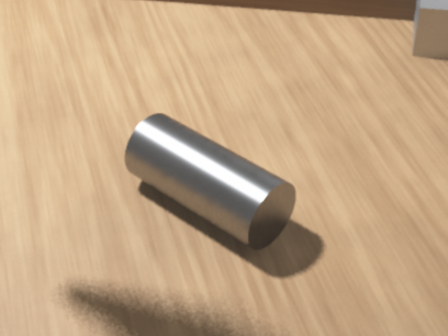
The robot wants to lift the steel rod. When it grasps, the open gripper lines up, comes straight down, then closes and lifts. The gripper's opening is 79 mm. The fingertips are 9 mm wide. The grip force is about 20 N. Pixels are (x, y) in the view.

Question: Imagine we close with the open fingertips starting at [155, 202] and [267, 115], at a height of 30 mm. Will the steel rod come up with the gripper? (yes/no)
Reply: no
